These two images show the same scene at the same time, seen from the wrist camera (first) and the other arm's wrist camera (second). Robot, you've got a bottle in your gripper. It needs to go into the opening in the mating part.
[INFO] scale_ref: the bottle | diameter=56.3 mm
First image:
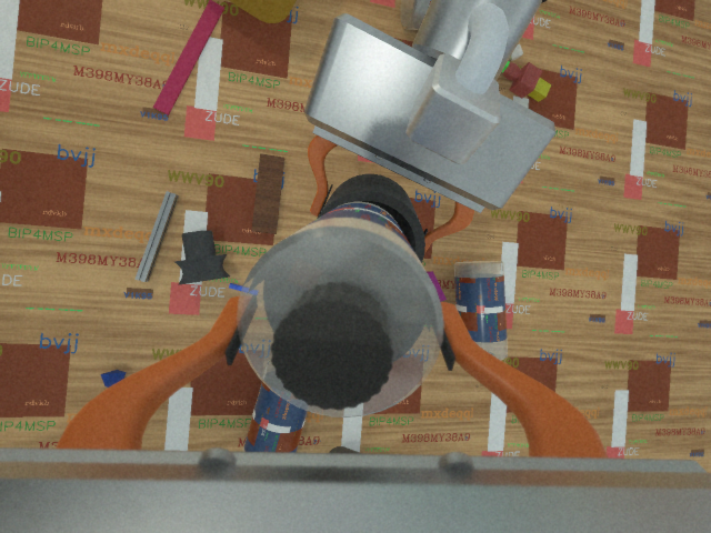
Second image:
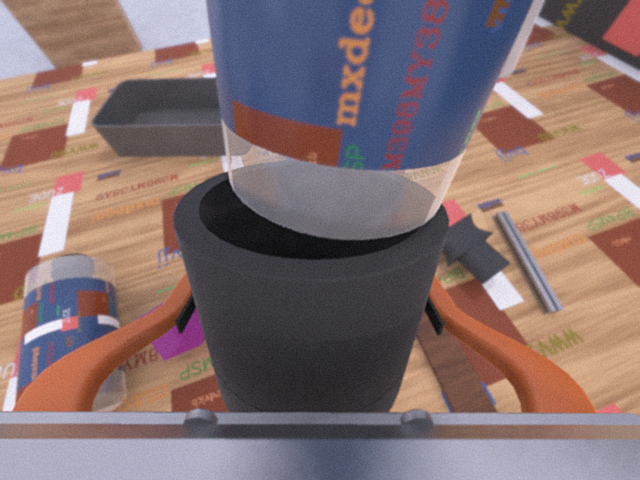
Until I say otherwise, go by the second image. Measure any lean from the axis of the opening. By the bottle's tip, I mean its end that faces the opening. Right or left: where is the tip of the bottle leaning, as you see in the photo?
left
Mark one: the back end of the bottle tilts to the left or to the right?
right
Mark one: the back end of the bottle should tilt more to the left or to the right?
left
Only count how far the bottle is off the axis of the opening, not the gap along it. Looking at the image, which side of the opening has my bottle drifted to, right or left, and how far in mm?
Right, 6.2 mm
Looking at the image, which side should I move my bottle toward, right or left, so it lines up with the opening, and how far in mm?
Left, 6.2 mm
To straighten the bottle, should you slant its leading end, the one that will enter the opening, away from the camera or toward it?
toward
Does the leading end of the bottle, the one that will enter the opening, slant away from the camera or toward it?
away
